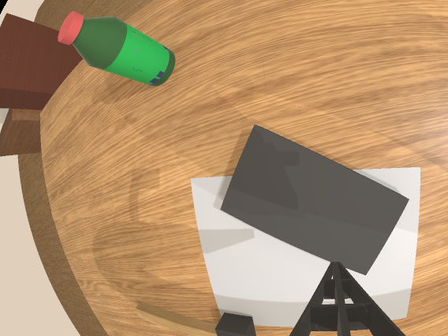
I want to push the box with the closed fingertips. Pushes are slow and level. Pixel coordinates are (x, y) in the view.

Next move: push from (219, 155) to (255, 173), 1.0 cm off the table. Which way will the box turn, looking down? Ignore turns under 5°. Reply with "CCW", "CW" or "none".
none
